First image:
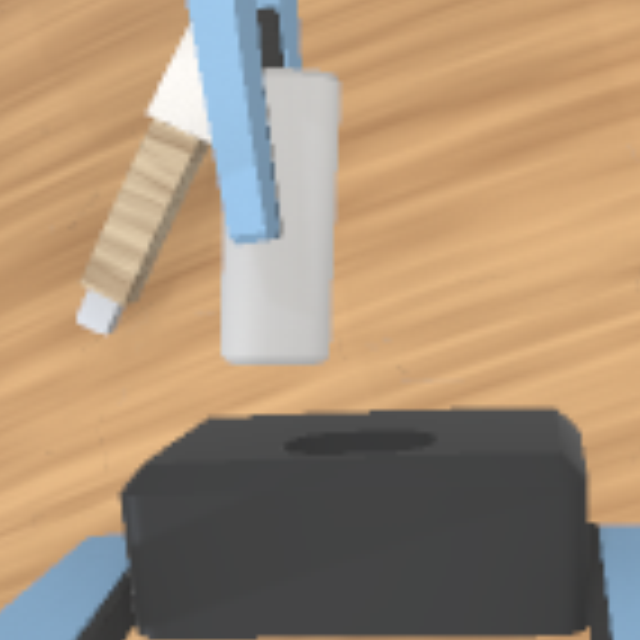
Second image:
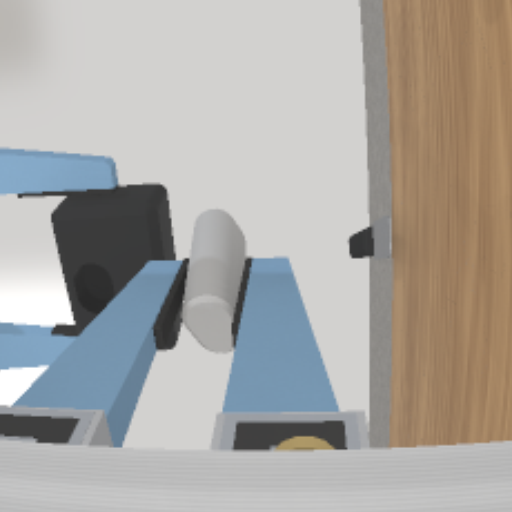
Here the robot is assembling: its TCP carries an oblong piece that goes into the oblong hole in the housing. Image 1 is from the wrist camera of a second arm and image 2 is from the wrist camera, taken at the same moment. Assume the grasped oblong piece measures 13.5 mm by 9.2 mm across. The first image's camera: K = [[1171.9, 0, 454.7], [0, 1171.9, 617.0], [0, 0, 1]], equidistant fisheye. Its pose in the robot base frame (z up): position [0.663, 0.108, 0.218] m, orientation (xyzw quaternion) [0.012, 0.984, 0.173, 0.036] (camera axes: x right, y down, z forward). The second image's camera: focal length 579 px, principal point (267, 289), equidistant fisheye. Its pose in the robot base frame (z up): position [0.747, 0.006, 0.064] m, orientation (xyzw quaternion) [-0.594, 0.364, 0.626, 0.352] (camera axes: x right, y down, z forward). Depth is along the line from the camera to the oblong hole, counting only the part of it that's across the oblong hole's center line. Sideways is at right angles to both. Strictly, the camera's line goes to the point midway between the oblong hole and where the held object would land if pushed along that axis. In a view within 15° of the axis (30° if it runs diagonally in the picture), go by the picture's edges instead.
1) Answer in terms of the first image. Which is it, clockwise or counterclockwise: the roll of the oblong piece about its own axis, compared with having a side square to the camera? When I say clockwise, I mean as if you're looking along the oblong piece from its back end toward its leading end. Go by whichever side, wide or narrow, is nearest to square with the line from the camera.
counterclockwise
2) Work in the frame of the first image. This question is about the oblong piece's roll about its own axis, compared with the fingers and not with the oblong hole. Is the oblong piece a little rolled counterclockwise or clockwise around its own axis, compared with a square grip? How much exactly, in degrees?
27 degrees counterclockwise
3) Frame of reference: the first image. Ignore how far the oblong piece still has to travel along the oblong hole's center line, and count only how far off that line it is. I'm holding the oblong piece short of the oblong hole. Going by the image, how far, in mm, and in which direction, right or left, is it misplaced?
8.4 mm, left
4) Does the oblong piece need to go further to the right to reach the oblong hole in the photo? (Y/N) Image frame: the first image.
Y
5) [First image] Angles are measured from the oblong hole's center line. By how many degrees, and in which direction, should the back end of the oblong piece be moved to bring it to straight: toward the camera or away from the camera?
2°, toward the camera
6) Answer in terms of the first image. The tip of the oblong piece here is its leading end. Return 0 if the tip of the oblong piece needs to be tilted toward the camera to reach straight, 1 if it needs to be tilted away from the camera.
1
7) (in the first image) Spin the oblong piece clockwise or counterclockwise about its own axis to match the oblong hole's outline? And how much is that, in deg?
28 degrees clockwise
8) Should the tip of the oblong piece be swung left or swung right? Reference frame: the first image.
It should be swung right.
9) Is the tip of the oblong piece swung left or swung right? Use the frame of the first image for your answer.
It's swung left.
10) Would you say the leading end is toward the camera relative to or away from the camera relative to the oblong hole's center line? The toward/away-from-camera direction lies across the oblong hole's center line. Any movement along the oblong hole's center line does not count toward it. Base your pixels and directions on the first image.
away
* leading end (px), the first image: (274, 362)
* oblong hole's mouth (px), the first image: (360, 442)
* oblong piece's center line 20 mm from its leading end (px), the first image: (280, 198)
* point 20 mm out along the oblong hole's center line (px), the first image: (348, 225)
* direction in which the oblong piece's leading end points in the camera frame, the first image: [-0.05, 0.95, 0.31]
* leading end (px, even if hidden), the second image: (220, 232)
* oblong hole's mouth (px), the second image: (94, 289)
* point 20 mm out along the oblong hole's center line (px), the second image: (71, 332)
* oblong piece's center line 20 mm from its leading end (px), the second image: (217, 280)
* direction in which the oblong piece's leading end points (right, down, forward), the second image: [-0.04, -0.56, 0.83]
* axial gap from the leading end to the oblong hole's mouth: 3.5 mm
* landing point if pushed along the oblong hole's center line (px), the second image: (221, 226)
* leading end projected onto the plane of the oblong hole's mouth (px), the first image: (276, 390)
